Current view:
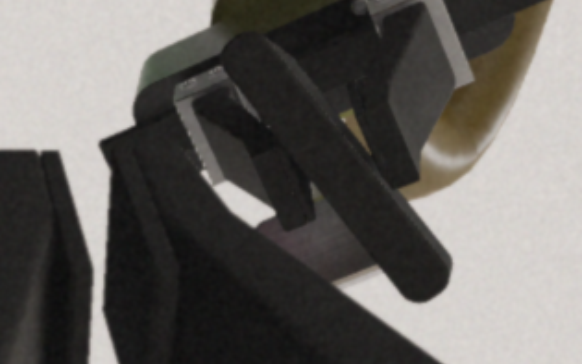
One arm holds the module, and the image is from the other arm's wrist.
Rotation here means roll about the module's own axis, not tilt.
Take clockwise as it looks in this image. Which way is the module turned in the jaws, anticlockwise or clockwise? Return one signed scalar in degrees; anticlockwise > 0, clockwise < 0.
16

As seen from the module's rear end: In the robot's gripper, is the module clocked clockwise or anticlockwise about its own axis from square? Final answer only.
clockwise
